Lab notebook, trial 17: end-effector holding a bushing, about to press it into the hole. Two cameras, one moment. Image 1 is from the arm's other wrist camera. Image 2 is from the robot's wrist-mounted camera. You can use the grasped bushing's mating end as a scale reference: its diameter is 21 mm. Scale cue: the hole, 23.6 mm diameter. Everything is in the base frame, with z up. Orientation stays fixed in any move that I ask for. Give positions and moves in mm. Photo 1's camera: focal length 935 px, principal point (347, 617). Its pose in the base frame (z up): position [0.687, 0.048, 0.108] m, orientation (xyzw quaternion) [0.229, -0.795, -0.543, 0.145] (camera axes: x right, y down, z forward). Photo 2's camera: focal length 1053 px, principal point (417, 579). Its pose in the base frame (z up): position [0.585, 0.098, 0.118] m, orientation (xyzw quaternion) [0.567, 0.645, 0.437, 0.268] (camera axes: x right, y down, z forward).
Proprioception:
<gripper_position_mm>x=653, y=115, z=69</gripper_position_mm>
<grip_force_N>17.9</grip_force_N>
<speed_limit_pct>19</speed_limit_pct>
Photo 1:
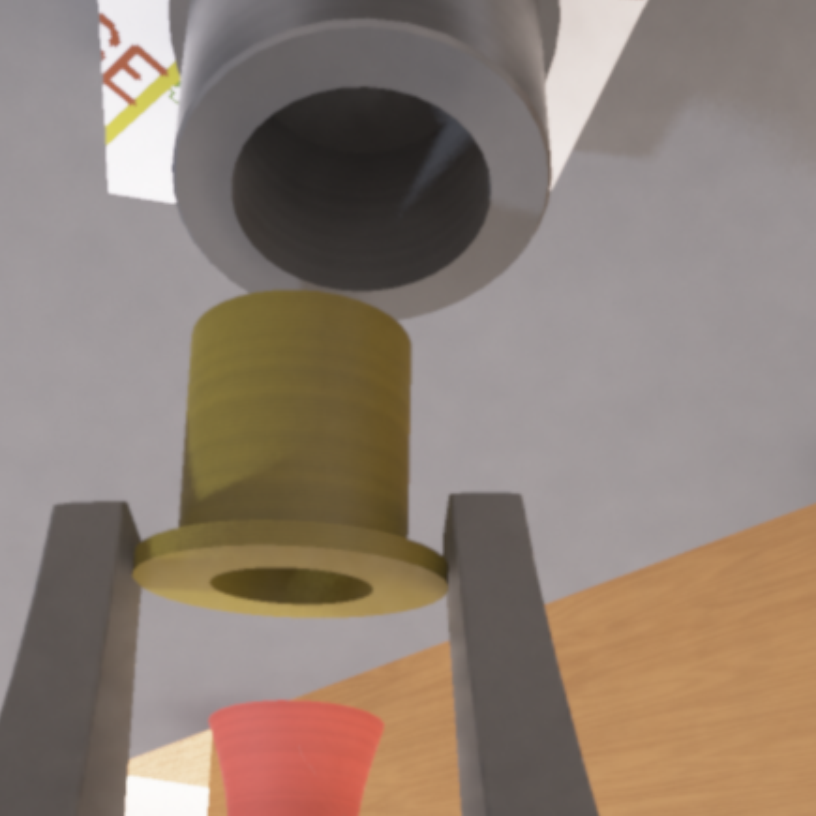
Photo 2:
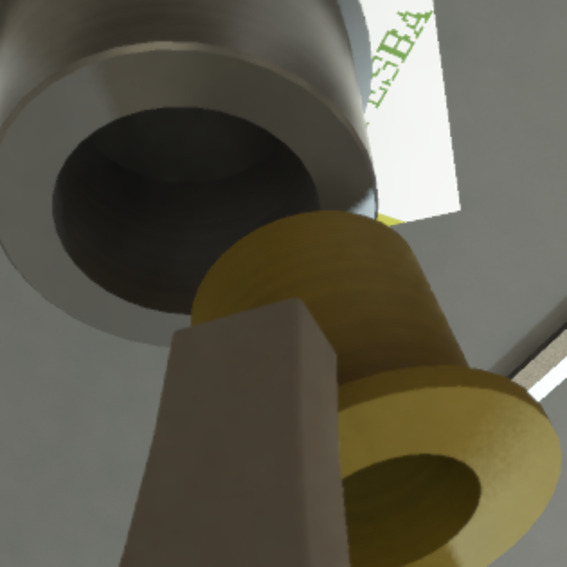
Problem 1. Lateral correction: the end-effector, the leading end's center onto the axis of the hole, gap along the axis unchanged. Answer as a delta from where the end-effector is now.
x=0, y=-10, z=0
